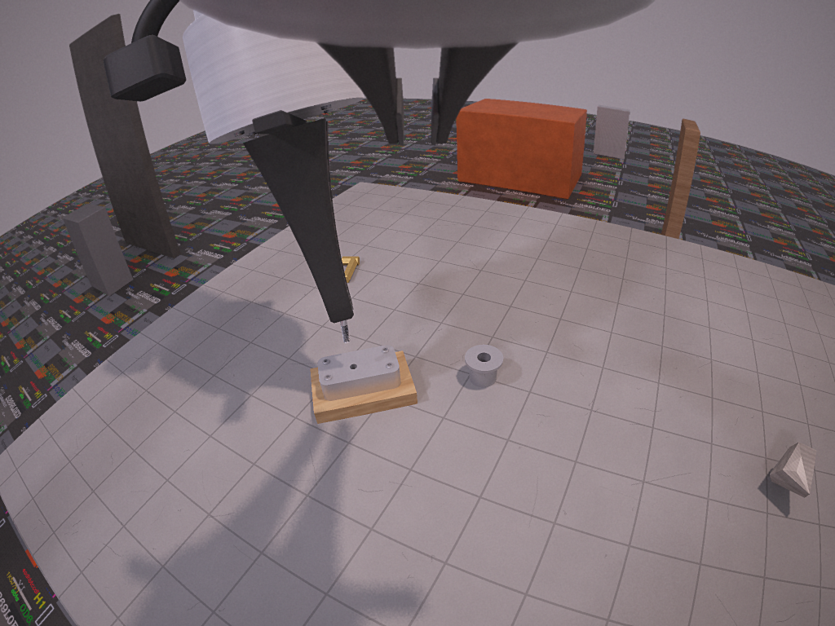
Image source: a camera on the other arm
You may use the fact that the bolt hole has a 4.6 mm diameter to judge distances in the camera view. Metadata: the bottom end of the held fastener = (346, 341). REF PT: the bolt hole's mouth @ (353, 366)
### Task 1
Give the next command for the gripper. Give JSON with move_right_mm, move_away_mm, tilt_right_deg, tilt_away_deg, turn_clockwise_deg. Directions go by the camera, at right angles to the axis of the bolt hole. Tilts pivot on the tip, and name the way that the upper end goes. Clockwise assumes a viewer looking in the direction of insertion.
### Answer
{"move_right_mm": 0.7, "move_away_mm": 0.4, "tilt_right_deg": -2, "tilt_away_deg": -13, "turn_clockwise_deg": 0}
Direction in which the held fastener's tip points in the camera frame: [0.08, 0.91, 0.41]

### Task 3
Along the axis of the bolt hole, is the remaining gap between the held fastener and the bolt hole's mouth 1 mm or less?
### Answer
No
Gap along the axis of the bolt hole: 20.6 mm
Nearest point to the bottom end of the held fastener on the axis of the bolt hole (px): (348, 340)
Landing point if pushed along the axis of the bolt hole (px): (352, 367)
